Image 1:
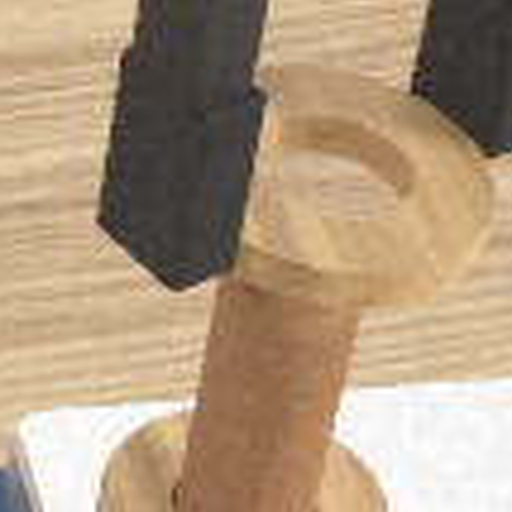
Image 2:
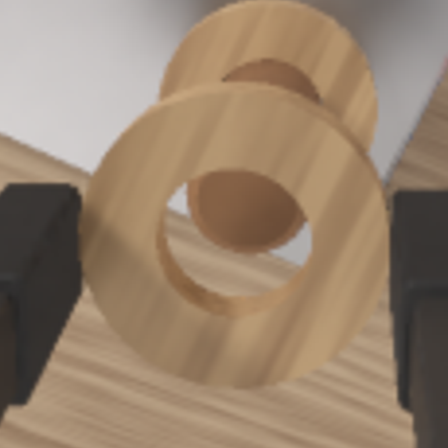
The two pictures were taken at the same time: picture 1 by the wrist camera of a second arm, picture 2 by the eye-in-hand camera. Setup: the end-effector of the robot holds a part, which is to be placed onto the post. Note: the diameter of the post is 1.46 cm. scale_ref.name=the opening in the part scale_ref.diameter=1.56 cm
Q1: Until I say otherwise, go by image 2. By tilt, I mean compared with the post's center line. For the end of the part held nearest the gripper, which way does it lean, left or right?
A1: left
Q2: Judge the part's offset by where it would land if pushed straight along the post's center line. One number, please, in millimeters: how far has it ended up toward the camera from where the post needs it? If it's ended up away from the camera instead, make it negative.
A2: +2 mm
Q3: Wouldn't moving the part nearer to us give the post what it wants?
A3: No
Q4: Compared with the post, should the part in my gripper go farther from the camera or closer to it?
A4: It should go farther from the camera.
